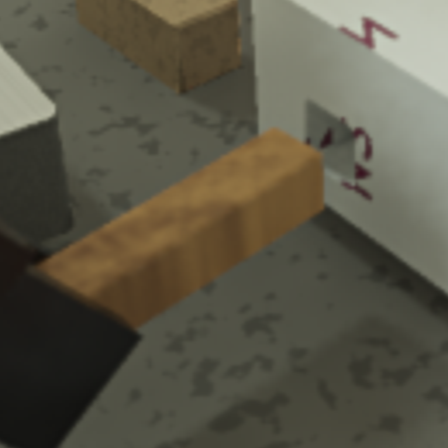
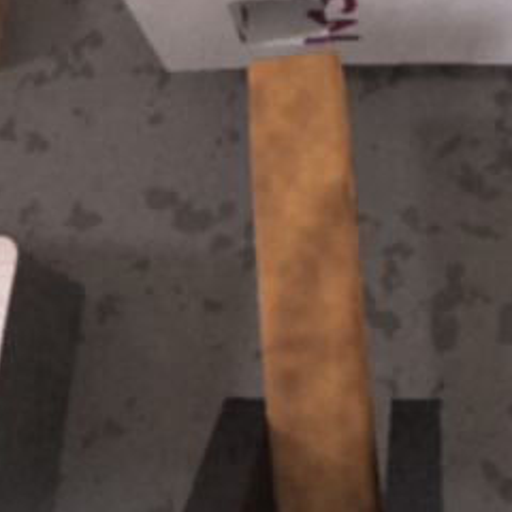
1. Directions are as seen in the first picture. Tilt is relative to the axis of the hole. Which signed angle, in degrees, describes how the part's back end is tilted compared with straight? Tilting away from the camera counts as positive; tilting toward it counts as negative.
-4°
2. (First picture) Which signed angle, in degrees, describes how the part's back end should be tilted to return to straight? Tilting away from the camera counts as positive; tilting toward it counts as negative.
+4°
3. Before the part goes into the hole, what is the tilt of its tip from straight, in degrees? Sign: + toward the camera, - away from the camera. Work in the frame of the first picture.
-4°
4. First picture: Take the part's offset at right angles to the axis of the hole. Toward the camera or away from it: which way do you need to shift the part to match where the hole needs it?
Away
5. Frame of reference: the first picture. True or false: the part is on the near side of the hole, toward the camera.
True
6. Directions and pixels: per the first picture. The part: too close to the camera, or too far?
Too close
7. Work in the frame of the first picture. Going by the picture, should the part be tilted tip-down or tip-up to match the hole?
tip-down
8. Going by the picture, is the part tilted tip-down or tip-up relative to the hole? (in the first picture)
tip-up
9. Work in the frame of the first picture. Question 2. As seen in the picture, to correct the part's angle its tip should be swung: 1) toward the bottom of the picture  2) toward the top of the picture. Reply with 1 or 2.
1
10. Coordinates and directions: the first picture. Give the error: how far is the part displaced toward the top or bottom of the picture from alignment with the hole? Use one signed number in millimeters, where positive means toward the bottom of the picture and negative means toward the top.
+1 mm
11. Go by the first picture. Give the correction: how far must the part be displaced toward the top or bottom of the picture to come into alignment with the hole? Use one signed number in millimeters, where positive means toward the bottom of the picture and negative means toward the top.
-1 mm
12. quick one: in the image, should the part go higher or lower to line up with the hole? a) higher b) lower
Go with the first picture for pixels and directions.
a
